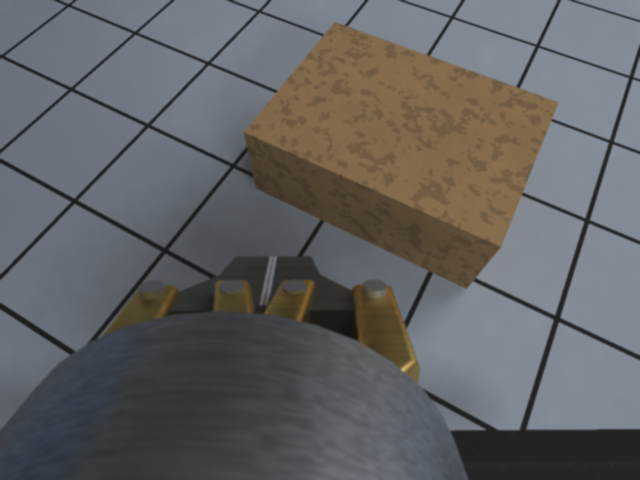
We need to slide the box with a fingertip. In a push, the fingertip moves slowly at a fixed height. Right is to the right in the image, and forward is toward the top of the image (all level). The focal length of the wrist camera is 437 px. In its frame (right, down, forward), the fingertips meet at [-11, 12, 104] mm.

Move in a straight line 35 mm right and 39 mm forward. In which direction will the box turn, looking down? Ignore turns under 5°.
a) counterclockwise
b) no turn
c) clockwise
a

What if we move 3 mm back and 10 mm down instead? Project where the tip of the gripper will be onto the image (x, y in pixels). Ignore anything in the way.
[277, 315]

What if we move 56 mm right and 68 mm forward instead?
[463, 87]
